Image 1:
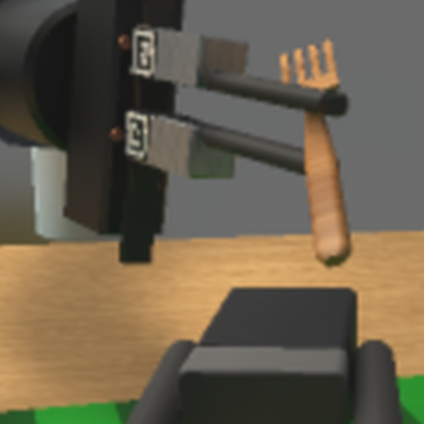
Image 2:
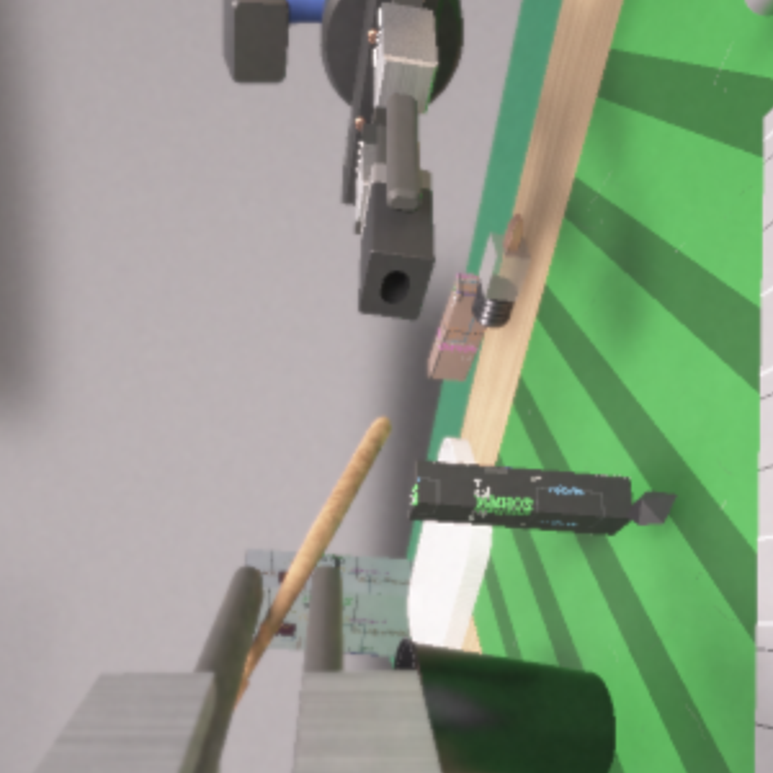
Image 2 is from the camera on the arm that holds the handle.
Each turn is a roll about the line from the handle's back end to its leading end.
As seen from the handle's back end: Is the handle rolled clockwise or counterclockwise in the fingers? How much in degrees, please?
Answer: 27° clockwise

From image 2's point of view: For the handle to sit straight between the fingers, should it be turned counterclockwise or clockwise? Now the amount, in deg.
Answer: 27° counterclockwise
